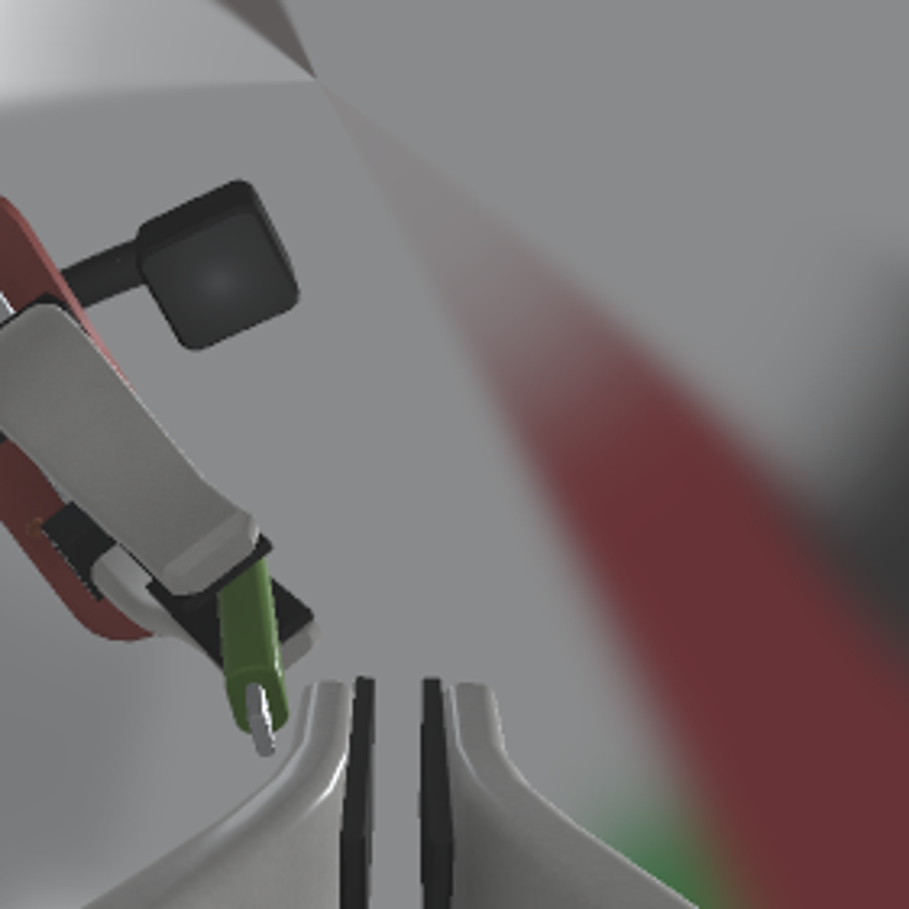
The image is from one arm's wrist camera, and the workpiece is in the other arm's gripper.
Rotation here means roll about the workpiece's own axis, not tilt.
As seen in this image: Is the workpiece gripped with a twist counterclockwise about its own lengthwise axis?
no

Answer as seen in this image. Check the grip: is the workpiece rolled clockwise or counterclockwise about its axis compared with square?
clockwise
